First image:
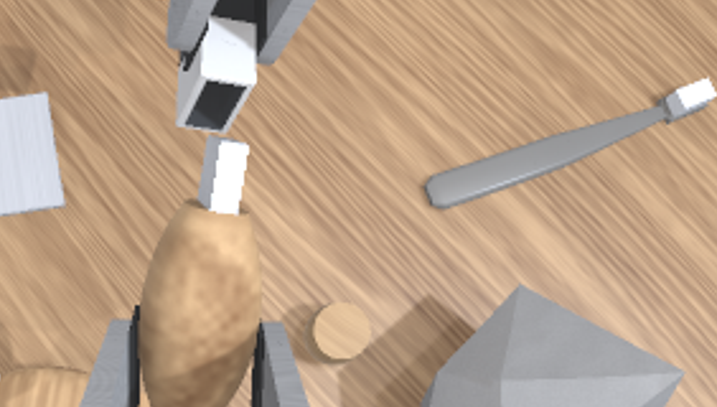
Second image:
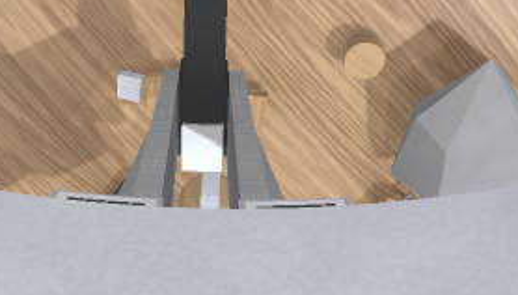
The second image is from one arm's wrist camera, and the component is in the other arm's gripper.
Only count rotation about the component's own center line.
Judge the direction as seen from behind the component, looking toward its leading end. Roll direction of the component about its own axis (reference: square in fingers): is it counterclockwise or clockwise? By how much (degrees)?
Clockwise, 10°
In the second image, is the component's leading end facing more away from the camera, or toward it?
Toward
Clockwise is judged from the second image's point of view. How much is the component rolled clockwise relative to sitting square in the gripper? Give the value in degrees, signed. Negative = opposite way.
-10
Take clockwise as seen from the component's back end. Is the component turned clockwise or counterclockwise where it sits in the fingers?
Clockwise
